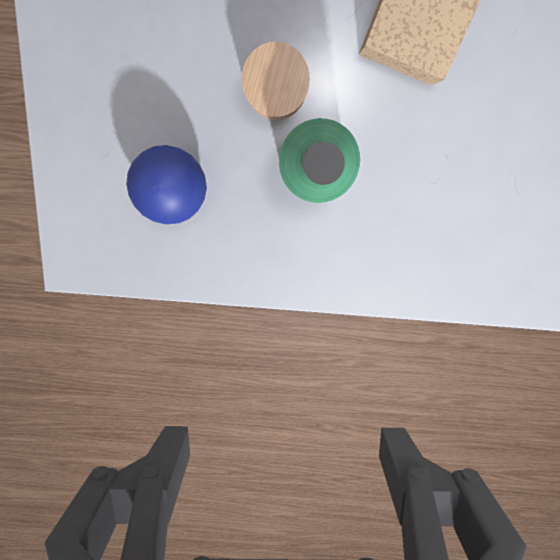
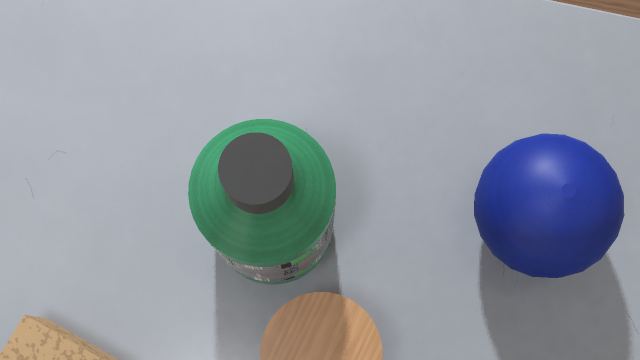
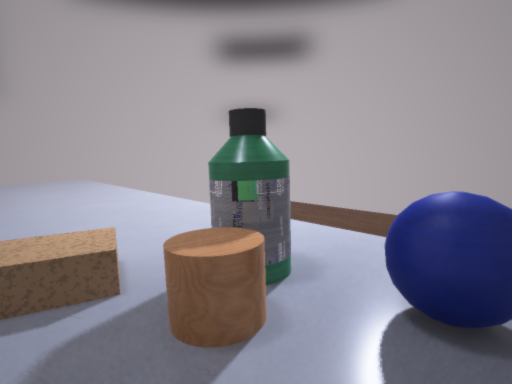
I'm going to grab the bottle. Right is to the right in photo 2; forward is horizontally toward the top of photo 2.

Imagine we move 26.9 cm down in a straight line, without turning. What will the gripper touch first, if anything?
Nothing
